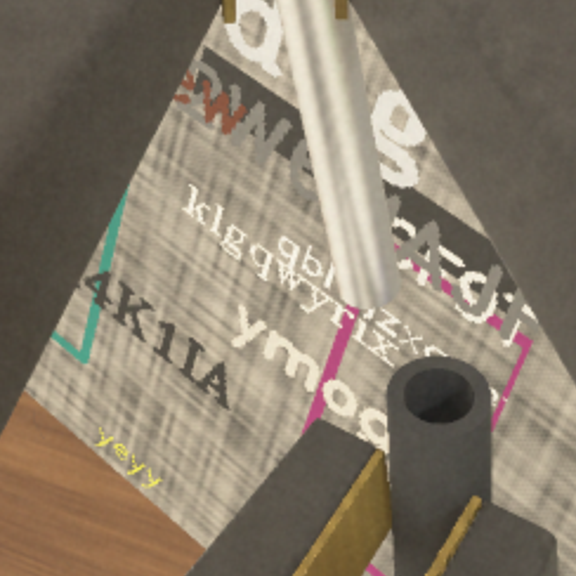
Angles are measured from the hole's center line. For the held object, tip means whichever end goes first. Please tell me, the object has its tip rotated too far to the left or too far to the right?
Too far to the right.

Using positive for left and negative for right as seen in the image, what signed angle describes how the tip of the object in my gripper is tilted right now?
-6°

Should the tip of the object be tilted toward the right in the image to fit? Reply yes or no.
no

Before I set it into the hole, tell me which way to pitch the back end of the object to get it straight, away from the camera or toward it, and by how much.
Away from the camera by 4°

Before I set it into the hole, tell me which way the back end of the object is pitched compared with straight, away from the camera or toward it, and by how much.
Toward the camera by 4°

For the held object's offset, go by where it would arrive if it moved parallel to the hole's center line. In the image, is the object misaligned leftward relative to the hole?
Yes

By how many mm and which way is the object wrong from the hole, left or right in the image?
6.4 mm left

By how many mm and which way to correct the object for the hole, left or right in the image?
6.4 mm right

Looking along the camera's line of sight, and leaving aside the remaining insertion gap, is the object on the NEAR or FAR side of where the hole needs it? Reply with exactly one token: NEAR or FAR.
FAR

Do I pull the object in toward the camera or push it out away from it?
Pull it in toward the camera, 4.5 mm.
